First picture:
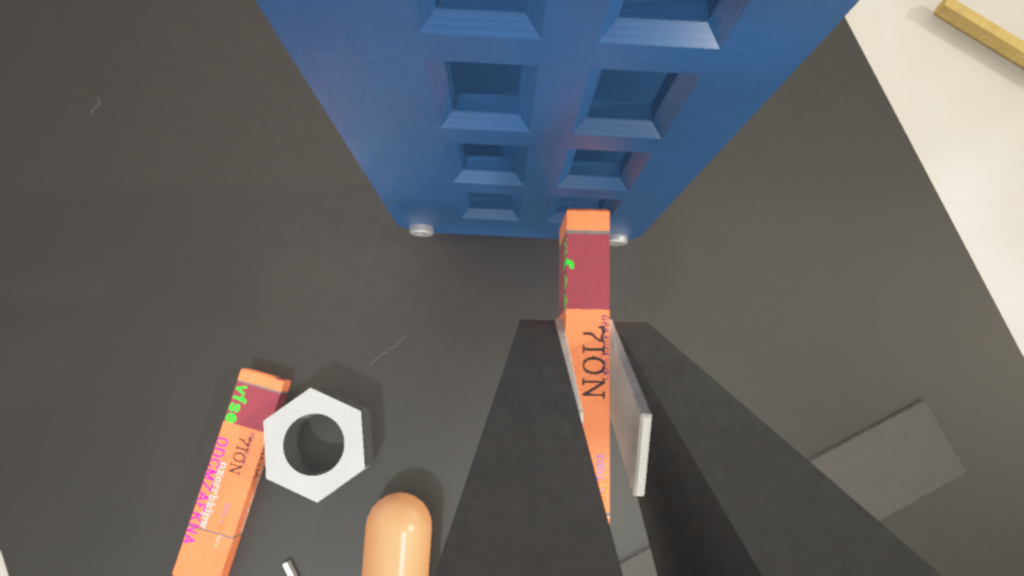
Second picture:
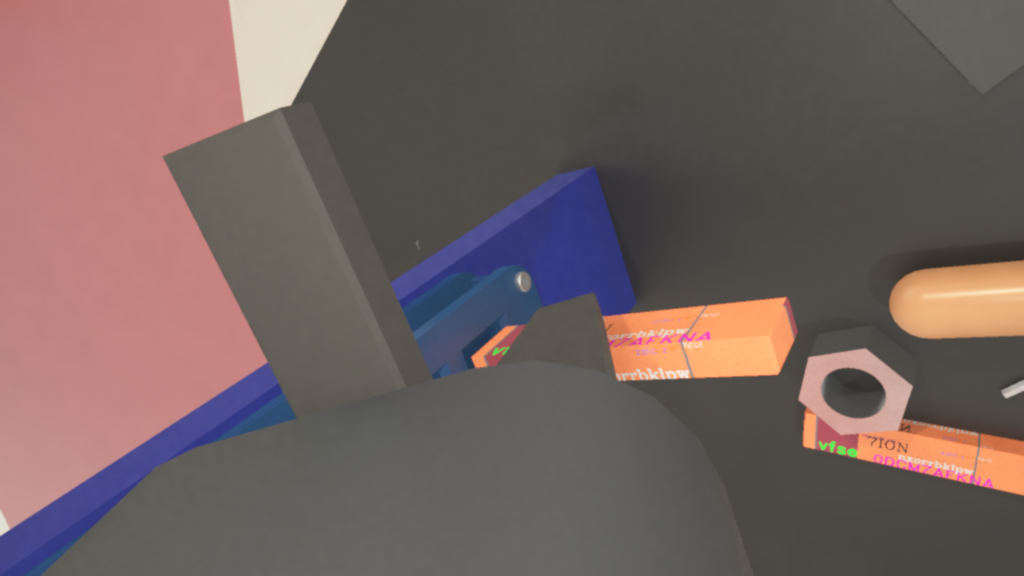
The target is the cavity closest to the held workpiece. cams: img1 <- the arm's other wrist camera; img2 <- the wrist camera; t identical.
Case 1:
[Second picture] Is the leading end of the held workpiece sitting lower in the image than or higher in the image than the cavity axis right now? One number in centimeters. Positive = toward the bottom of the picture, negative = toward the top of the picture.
0.1

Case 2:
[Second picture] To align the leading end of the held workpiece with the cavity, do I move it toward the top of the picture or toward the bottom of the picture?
Up

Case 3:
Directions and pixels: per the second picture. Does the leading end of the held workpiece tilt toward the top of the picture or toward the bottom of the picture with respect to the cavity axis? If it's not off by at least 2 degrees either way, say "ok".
ok

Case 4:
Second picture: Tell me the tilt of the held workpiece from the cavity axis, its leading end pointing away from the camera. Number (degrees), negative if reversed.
1

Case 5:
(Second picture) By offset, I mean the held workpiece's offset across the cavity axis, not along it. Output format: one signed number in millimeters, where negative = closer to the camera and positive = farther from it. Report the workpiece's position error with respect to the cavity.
-2

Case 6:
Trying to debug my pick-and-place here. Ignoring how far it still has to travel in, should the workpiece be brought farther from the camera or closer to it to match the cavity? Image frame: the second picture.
Farther
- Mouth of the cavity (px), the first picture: (581, 211)
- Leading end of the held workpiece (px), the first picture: (583, 218)
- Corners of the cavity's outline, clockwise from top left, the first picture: (563, 199), (610, 202), (598, 222), (556, 220)
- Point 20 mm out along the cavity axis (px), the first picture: (578, 311)
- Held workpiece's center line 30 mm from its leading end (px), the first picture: (582, 372)
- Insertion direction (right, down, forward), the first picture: [0.05, -0.99, 0.14]
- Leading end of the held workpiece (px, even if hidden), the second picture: (493, 355)
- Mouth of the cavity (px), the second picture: (492, 351)
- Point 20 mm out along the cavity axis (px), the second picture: (557, 348)
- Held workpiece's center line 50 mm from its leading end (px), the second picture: (678, 342)
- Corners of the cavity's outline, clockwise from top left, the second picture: (467, 352), (504, 321), (515, 351), (480, 384)
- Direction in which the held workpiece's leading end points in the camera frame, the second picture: [-0.78, 0.11, 0.62]
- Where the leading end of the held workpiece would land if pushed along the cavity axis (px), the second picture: (487, 355)
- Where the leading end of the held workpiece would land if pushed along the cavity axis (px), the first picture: (583, 209)
